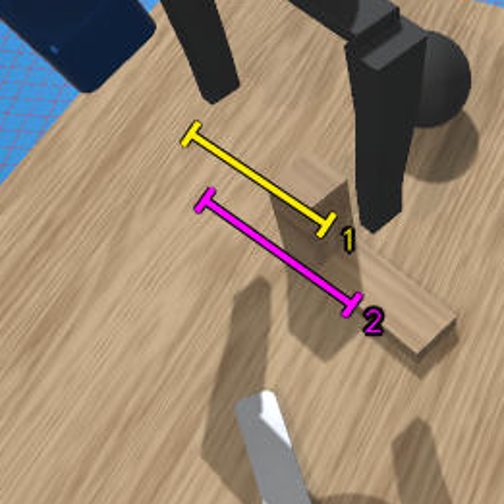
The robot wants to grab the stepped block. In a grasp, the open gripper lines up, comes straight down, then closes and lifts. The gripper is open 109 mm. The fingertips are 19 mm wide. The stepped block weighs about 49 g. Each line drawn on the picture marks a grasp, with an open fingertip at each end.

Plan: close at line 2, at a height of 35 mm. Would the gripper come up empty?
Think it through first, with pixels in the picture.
Open fingertips: (204, 200) and (352, 304)
Way in: clear.
Between the pads: nothing. They close 4 mm to the side of it.
Answer: Yes
